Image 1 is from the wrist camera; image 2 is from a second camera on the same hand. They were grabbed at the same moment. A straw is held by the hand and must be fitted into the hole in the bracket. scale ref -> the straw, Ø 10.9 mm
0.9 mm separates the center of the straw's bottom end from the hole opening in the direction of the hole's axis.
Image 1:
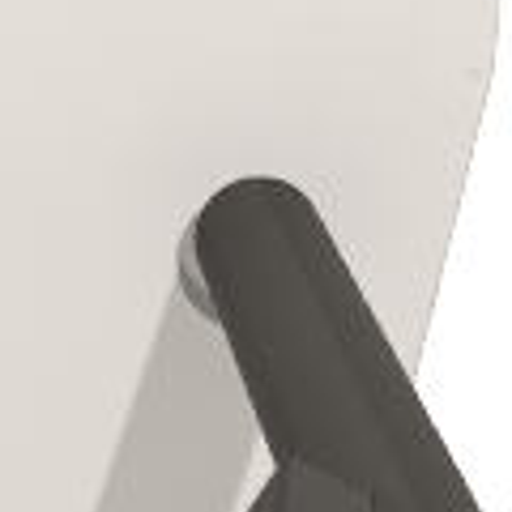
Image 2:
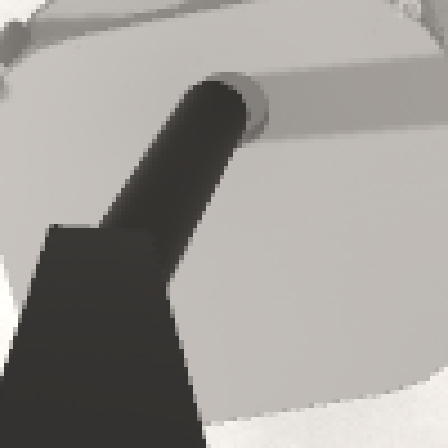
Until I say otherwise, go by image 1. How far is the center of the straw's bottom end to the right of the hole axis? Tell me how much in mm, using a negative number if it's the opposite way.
1

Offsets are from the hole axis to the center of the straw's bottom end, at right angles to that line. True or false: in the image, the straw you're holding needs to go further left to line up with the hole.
True

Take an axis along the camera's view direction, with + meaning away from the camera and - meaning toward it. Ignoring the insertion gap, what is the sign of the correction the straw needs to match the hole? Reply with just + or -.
+

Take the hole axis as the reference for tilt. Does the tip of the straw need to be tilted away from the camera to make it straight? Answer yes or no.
no

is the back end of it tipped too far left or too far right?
right

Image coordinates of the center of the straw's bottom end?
(258, 239)

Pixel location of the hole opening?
(251, 261)

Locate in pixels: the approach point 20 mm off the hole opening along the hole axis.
(251, 345)

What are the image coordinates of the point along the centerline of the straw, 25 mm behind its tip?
(294, 317)

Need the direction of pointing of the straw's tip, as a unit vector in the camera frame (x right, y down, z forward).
[-0.18, -0.28, 0.94]

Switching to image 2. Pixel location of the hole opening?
(228, 110)

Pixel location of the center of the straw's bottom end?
(212, 114)

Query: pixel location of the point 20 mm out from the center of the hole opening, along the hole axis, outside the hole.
(225, 156)

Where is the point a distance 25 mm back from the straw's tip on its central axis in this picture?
(185, 161)

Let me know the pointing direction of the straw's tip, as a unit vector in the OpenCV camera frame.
[0.20, -0.30, 0.93]

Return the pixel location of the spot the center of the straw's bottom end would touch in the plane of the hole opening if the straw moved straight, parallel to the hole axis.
(213, 112)

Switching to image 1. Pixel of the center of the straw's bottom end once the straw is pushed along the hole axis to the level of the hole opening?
(258, 235)
